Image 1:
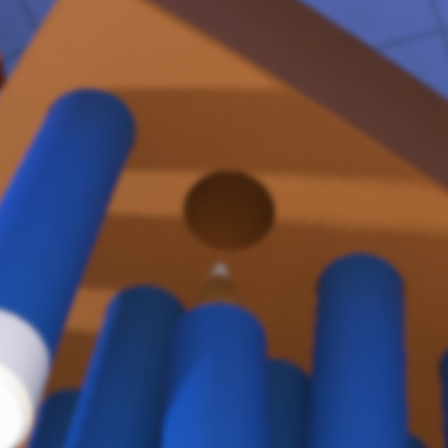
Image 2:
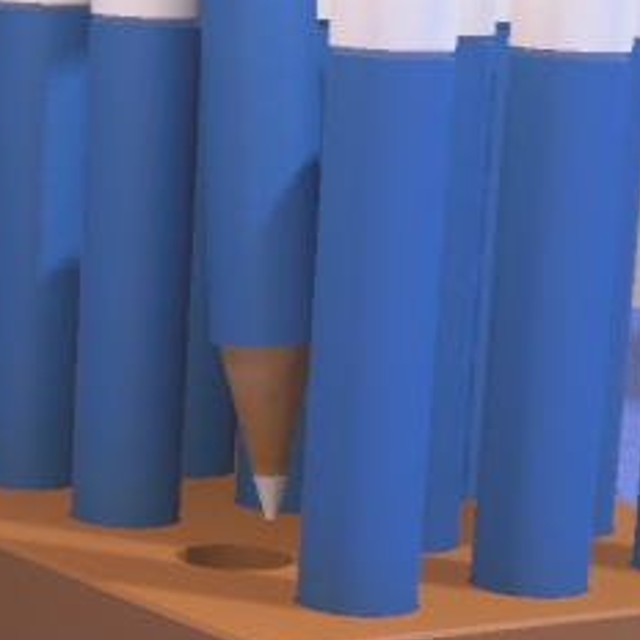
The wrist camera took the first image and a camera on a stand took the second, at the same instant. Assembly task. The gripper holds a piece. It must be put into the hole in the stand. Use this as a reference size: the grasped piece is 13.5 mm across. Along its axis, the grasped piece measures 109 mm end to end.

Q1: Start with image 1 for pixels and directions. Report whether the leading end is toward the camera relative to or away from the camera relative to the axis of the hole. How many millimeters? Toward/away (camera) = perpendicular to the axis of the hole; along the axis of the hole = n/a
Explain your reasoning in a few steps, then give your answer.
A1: Image 1: leading end at (219, 267), hole at (229, 211)
Image 2: leading end at (271, 518), hole at (234, 557)
Let g be the gap along the axis, d the offset away from image 1's camera, and s the offset to the right in image 1
s ≈ 0.4 mm
In image 1 it looks 8.8 mm out along the axis: 0.46 g + 0.89 d = 8.8
In image 2 it looks 4.9 mm out along the axis: 0.98 g + 0.18 d + 0.12 s = 4.9
Solving: g = 3.5 mm, d = 8.1 mm
=> away, 8.1 mm
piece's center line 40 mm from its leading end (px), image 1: (216, 423)
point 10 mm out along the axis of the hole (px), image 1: (222, 242)
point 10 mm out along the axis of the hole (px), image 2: (239, 474)
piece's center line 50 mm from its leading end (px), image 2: (261, 96)
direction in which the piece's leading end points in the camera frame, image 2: [0.03, 0.98, 0.22]
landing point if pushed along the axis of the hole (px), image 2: (269, 546)
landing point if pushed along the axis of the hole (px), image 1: (222, 256)
